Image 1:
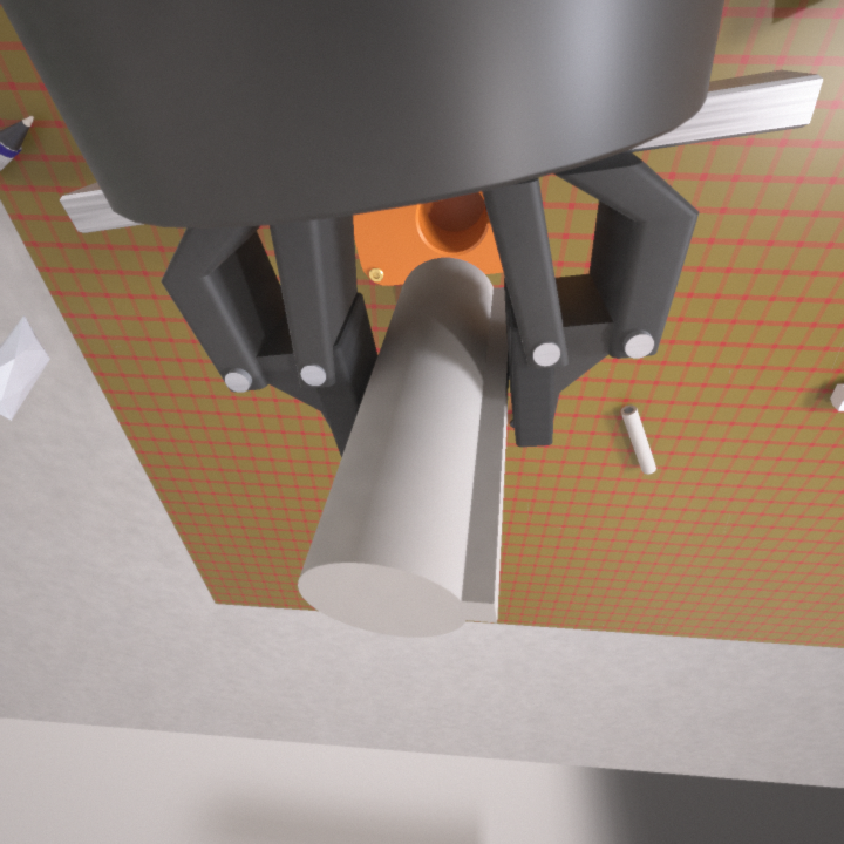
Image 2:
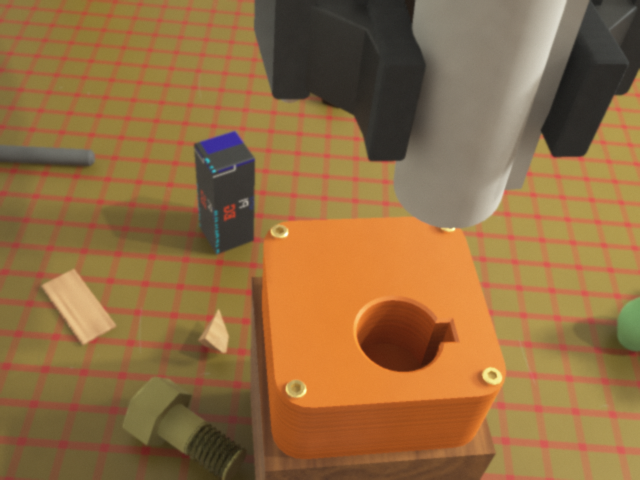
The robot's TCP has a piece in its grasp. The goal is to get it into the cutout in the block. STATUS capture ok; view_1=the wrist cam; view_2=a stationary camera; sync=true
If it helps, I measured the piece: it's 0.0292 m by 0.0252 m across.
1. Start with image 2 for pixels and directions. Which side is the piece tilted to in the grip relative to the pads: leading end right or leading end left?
Right
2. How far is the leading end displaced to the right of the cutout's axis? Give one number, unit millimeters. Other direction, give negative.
1.2
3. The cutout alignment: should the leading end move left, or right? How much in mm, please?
Left, 1.2 mm
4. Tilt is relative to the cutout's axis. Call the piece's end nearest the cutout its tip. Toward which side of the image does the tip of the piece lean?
Right
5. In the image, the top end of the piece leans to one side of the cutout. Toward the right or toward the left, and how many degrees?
Toward the left, 3°
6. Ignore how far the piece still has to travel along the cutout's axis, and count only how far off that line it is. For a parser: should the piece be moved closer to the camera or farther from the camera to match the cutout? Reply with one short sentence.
It should be moved farther from the camera.
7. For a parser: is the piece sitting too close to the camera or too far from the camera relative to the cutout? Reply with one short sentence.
It is too close to the camera.
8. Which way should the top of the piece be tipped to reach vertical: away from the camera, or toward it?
away
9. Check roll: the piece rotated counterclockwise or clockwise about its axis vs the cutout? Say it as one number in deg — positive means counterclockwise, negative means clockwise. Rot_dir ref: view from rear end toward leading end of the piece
0
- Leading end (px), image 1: (448, 302)
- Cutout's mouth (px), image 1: (452, 219)
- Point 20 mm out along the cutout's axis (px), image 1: (450, 237)
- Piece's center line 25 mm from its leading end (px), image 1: (434, 362)
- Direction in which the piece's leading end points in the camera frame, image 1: [0.15, -0.72, 0.68]
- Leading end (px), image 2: (447, 184)
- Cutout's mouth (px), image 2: (399, 333)
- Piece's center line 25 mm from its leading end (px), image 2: (464, 108)
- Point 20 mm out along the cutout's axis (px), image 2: (410, 293)
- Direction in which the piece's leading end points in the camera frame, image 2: [0.01, 0.55, 0.83]
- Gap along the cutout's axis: 65.7 mm
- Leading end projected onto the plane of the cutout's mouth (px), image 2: (401, 338)
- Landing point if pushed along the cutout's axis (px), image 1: (454, 224)
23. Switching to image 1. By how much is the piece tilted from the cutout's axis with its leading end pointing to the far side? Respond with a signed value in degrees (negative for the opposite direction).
-7
